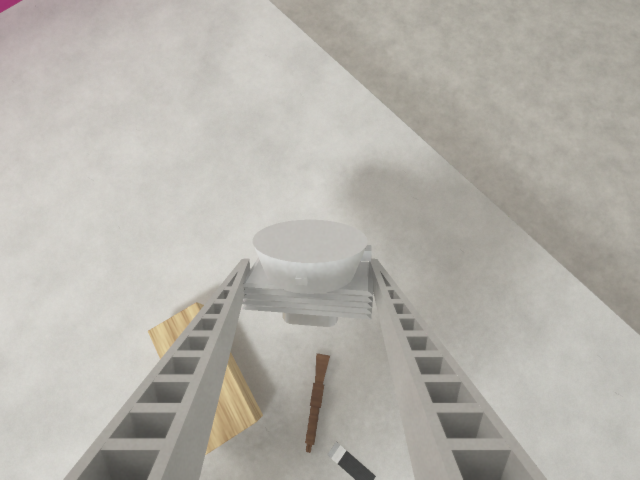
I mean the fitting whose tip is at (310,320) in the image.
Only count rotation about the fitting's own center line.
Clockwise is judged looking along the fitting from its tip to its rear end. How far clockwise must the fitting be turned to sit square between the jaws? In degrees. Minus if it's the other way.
8
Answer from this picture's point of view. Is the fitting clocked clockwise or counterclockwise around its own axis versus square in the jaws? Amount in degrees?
8° clockwise
